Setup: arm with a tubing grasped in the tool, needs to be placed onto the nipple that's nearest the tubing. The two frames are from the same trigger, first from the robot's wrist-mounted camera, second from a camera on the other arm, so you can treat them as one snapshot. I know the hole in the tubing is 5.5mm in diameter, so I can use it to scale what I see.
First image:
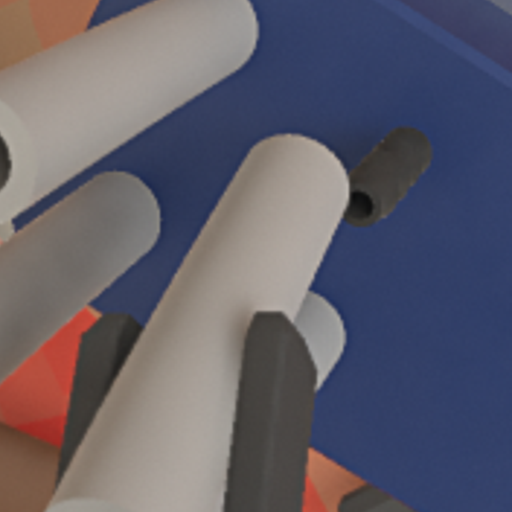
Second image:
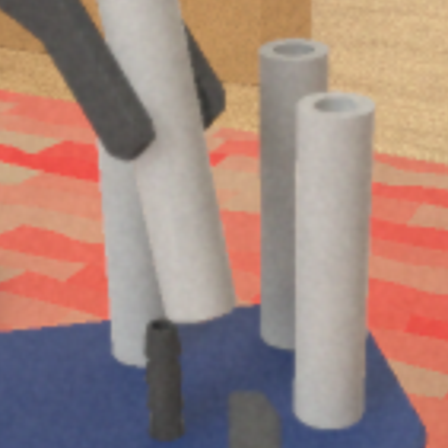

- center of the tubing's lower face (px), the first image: (296, 182)
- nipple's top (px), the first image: (359, 205)
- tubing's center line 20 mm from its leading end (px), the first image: (222, 322)
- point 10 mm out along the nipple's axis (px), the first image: (323, 245)
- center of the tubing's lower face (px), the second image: (202, 310)
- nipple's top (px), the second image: (161, 325)
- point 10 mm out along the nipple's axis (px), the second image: (157, 255)
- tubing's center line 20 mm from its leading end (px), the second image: (170, 160)
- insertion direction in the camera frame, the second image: [0.03, 0.84, 0.55]
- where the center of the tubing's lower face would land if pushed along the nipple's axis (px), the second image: (202, 318)
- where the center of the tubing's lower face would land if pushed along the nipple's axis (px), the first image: (300, 178)

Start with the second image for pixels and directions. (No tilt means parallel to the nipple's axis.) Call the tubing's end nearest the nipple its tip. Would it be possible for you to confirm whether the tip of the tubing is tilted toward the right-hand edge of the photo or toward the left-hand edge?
It is tilted toward the right-hand edge.

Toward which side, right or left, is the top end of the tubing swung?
left

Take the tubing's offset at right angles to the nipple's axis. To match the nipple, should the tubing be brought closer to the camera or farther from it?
Closer

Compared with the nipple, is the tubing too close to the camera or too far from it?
Too far

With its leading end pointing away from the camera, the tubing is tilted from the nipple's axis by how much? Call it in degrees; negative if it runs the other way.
-9

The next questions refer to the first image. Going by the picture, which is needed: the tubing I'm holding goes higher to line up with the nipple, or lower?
lower

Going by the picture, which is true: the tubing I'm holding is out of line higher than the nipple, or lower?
higher
